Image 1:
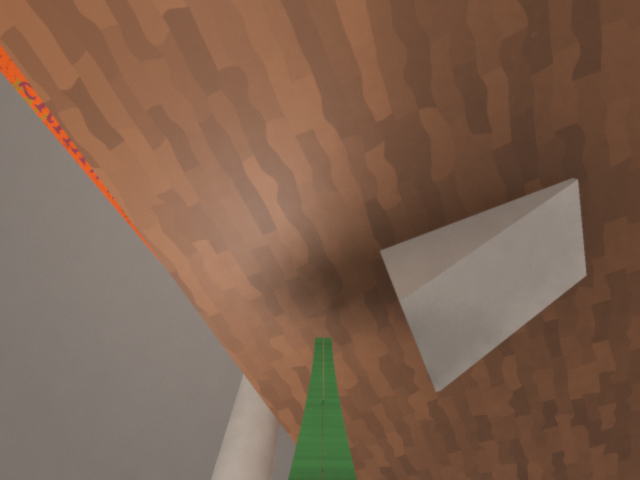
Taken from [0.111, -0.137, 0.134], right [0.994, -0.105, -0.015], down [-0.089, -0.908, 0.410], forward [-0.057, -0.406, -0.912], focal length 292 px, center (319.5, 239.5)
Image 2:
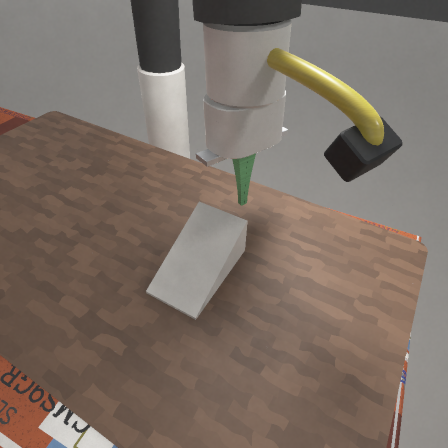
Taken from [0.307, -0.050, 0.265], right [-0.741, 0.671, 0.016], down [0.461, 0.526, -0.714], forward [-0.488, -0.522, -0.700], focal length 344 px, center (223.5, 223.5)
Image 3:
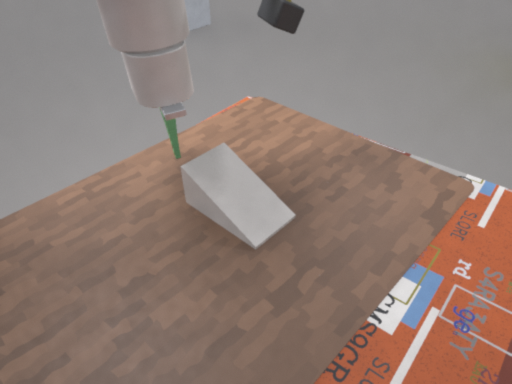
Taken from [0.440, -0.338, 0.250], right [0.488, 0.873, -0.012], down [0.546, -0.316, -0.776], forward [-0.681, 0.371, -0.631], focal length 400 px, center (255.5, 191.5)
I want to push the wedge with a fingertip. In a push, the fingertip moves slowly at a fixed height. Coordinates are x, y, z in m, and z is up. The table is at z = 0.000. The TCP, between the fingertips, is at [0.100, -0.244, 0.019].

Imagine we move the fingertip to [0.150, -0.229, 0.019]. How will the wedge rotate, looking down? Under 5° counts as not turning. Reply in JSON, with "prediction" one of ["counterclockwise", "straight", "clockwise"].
{"prediction": "straight"}

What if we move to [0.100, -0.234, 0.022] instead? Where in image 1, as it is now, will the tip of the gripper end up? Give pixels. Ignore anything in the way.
[321, 328]
